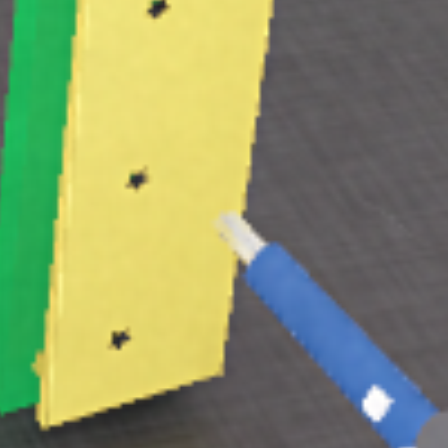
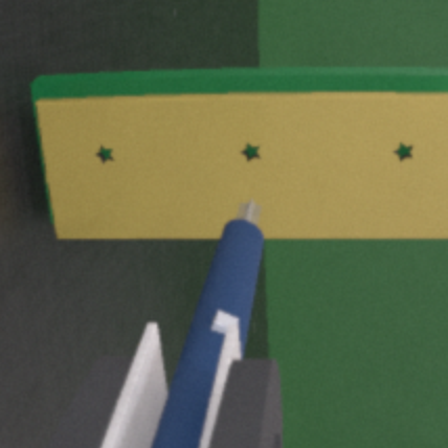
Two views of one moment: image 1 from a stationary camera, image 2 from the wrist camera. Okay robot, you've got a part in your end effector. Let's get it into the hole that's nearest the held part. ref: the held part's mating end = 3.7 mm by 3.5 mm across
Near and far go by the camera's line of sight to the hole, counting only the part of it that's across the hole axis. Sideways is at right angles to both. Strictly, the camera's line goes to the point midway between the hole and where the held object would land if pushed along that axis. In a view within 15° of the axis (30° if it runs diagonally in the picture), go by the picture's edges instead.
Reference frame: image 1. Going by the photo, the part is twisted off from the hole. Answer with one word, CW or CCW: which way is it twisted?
CW
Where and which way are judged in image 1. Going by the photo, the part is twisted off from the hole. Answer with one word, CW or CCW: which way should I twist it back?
CCW
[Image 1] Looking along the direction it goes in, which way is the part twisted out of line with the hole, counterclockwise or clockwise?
It's twisted 27° clockwise out of line.
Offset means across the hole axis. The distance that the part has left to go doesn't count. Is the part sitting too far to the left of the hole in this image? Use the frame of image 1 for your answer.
No
